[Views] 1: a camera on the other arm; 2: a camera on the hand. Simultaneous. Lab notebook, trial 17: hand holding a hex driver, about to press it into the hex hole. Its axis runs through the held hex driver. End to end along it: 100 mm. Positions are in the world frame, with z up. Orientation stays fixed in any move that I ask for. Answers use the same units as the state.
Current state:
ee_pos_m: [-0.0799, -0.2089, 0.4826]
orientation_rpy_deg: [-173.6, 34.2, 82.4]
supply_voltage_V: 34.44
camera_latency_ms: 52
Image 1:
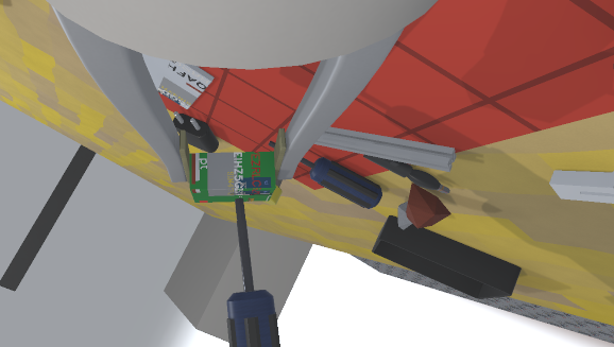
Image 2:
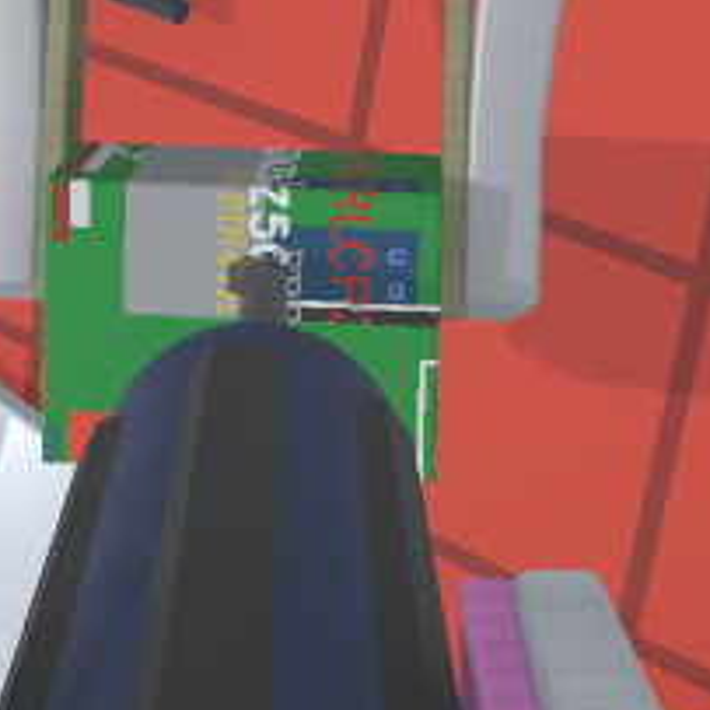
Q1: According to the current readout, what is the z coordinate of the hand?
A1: 0.4826 m

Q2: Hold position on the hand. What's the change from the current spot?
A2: [0.0000, 0.0000, 0.0000]
